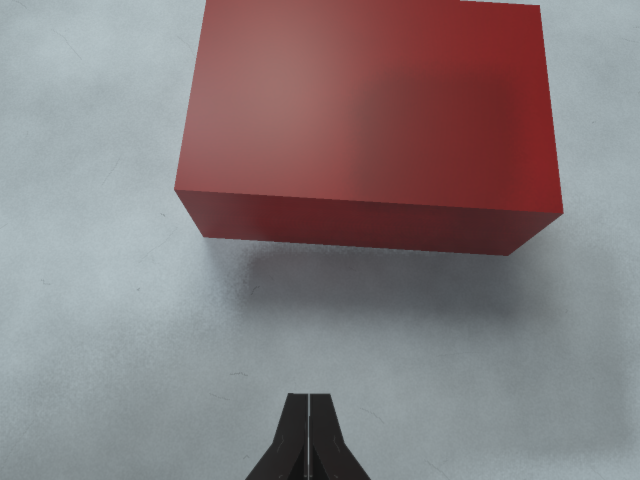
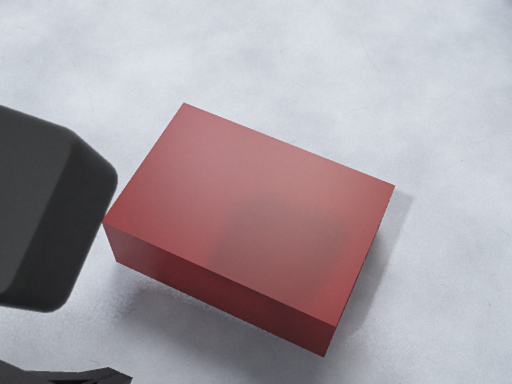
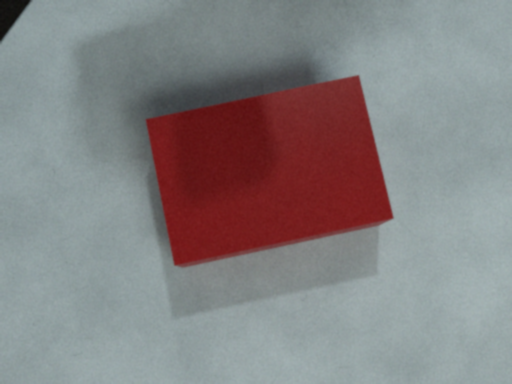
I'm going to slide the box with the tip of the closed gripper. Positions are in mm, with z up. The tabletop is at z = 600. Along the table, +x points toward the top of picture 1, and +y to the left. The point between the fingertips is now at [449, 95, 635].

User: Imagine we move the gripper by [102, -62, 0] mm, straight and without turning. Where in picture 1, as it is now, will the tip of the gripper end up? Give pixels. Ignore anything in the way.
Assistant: [500, 97]

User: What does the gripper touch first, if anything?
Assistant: The box

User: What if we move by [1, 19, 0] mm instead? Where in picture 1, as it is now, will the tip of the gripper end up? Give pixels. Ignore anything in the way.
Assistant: [233, 426]

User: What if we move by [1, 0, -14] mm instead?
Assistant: [308, 426]

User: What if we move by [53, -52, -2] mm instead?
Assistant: [481, 238]

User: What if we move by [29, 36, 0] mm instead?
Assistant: [180, 316]

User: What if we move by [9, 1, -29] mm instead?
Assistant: [307, 395]

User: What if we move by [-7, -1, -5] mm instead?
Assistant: [313, 458]
